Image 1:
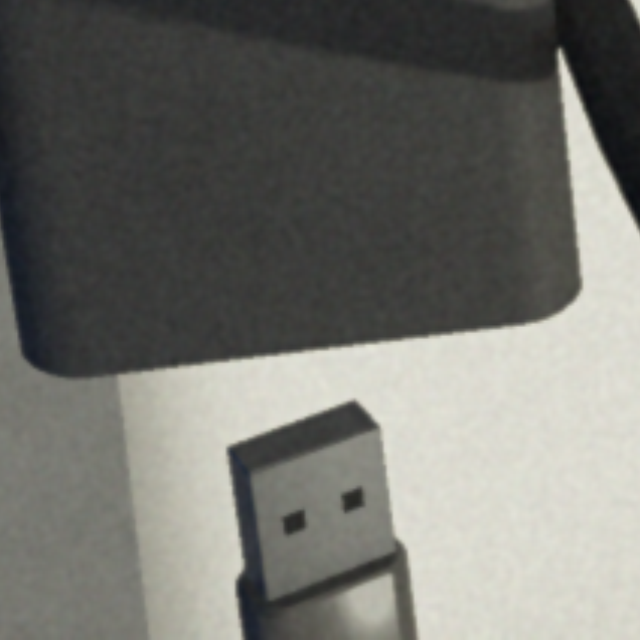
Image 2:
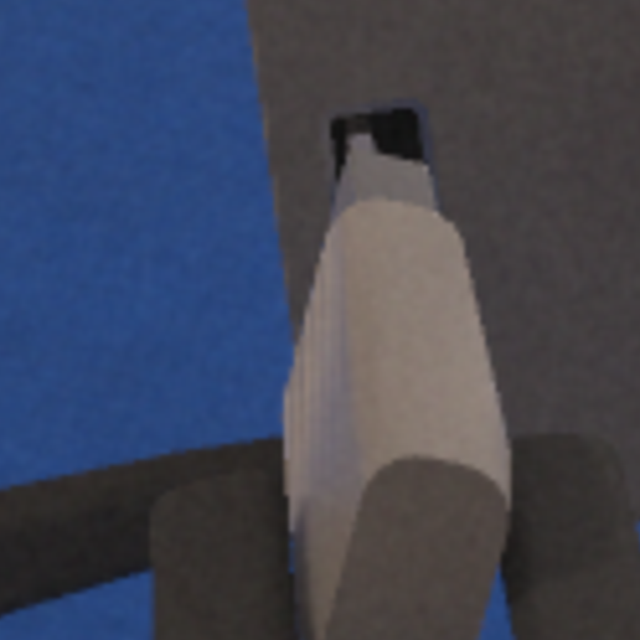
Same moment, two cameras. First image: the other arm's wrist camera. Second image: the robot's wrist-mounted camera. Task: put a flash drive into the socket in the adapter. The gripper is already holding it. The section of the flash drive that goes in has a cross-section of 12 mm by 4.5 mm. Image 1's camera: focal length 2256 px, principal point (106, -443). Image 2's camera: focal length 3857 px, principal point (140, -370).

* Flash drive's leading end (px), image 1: (303, 434)
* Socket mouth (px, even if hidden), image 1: (271, 313)
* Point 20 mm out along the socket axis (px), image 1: (301, 529)
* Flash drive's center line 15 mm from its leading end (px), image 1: (325, 594)
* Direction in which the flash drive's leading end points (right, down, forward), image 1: [-0.14, -0.97, -0.22]
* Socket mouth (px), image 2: (387, 217)
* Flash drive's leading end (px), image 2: (362, 257)
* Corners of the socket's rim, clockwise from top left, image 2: (328, 117), (417, 106), (445, 316), (357, 327)
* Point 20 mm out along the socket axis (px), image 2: (407, 336)
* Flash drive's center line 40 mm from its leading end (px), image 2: (403, 546)
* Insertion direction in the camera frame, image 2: [0.01, -0.16, 0.99]
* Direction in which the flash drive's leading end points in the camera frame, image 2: [0.01, -0.16, 0.99]
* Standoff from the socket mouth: 10 mm
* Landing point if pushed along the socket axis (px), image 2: (353, 201)
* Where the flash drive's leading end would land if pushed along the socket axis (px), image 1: (287, 323)
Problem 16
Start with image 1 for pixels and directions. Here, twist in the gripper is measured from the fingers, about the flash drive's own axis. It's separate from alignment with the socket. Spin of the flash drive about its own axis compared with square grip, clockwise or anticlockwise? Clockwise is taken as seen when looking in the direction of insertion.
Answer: Clockwise
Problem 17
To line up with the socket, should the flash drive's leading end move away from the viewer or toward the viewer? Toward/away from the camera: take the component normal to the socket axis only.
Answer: Away
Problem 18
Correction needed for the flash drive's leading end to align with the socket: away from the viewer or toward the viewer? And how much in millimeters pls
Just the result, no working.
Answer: Away, 2 mm
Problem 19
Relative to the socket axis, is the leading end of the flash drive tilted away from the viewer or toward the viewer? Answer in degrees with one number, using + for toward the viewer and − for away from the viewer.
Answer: 0
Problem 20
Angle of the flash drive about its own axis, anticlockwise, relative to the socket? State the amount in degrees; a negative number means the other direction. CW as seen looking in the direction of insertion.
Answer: -22
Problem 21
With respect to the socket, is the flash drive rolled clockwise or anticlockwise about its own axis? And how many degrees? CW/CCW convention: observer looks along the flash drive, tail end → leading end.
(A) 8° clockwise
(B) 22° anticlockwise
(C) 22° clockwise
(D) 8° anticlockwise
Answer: C
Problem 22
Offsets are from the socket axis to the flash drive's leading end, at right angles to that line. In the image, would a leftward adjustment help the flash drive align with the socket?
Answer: Yes
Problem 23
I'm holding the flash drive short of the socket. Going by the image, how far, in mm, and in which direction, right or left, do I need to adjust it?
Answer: 1 mm, left
